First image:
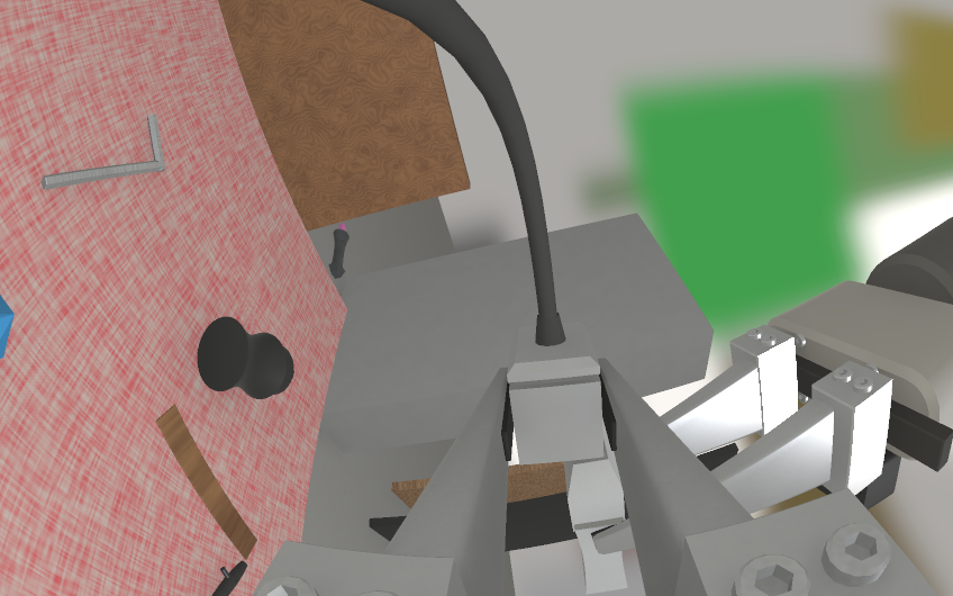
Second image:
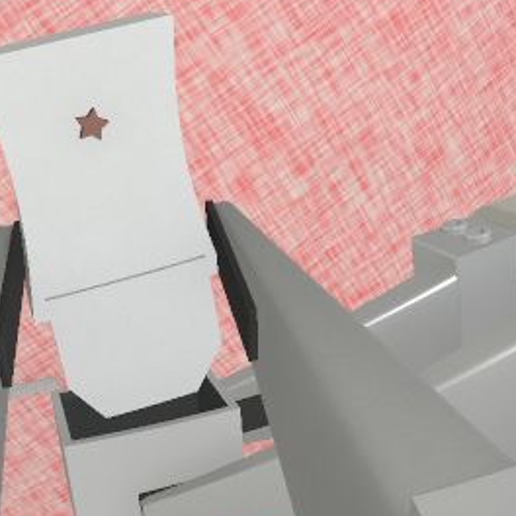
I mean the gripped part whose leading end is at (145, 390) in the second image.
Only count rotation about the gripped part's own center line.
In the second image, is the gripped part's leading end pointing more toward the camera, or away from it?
Away

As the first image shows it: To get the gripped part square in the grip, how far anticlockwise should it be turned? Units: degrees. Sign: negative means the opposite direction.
10

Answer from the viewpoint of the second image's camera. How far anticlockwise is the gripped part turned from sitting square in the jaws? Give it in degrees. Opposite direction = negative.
10
